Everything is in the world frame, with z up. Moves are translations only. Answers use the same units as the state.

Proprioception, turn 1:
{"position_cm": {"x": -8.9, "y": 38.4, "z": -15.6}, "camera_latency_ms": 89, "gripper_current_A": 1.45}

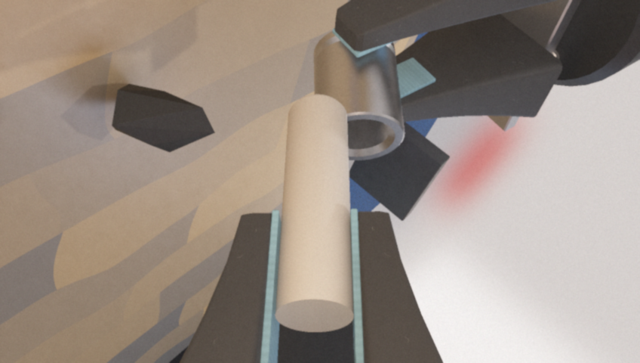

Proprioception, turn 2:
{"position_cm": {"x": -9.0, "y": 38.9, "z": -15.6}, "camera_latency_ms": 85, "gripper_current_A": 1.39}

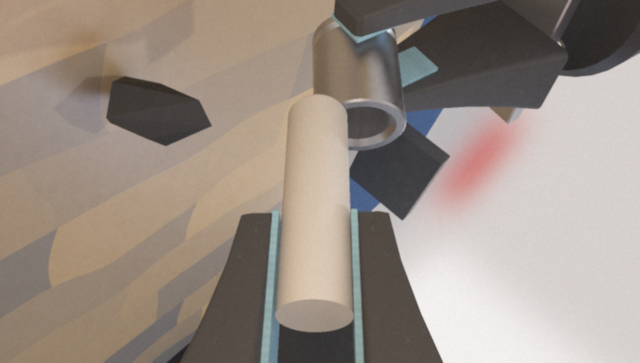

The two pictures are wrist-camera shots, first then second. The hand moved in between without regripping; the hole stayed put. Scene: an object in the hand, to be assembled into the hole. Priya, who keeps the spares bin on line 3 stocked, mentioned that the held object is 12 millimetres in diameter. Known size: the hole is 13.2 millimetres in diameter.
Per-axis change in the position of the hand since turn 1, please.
{"x": -0.1, "y": 0.5, "z": 0.0}
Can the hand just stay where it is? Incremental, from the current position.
{"x": 0.0, "y": 0.0, "z": 0.0}
